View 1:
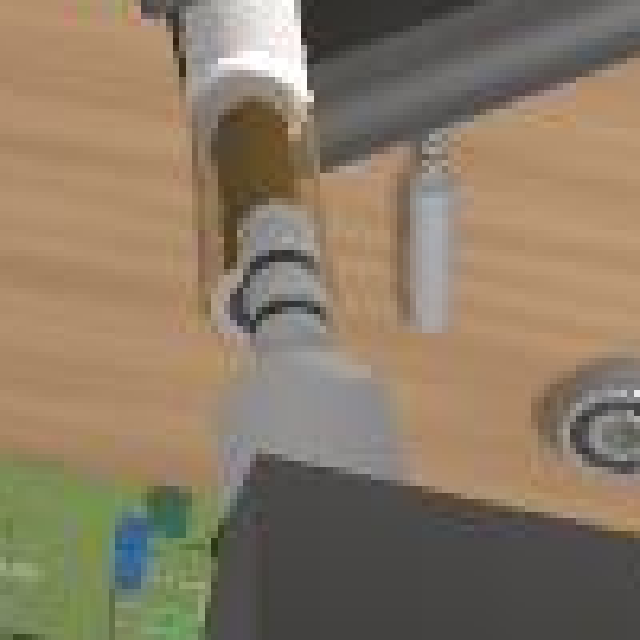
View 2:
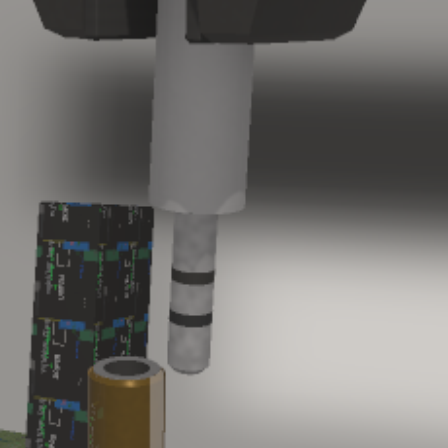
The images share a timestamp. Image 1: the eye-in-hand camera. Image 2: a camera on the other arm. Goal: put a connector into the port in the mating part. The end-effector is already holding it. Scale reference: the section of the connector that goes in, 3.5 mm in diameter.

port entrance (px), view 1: (269, 304)
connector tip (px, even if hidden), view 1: (274, 226)
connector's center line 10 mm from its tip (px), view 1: (294, 360)
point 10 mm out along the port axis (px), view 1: (283, 447)
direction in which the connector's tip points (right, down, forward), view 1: [-0.02, -0.55, 0.83]
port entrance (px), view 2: (126, 368)
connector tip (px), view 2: (187, 368)
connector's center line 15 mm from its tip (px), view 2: (197, 190)
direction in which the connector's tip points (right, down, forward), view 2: [-0.04, 0.99, 0.16]
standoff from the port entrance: 0.7 mm
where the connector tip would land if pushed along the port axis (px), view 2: (187, 376)
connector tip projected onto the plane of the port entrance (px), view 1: (273, 217)

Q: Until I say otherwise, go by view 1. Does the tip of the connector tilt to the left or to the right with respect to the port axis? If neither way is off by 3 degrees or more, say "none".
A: none

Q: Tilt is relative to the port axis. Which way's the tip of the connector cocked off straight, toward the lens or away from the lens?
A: Away

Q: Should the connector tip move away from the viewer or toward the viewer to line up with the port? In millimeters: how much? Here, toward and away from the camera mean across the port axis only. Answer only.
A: away, 5.3 mm

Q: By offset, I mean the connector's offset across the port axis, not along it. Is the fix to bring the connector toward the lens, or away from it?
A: Away from the lens, 5.3 mm.
